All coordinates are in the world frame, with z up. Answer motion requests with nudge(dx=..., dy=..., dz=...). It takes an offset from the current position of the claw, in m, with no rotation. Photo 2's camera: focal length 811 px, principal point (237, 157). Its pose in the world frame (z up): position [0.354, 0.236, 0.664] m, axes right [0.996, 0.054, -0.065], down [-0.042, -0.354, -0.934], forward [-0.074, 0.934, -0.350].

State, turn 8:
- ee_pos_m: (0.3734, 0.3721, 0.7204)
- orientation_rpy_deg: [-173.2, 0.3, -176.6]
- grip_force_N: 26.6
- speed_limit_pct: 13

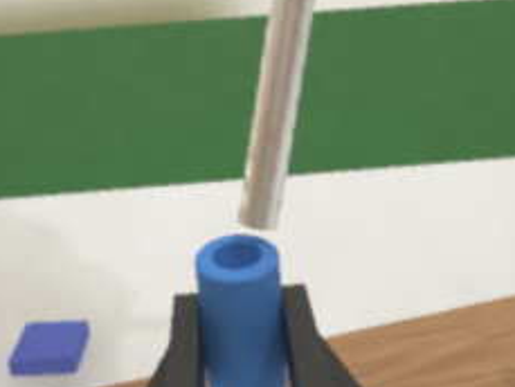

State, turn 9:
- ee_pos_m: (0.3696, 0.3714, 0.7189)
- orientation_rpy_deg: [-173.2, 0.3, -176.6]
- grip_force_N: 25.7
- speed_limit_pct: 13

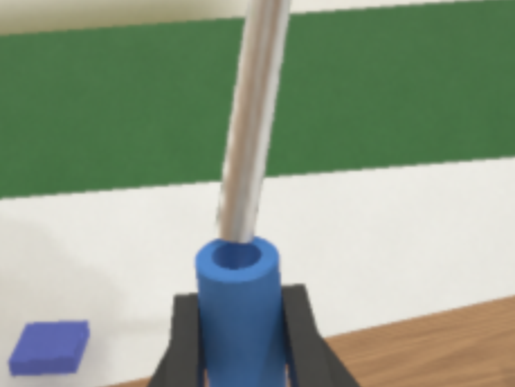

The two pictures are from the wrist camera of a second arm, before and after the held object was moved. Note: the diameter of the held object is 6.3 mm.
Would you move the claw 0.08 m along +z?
nudge(dx=0.0000, dy=0.0000, dz=0.0800)

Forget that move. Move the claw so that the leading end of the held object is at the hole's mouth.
nudge(dx=0.0005, dy=-0.0033, dz=-0.0016)
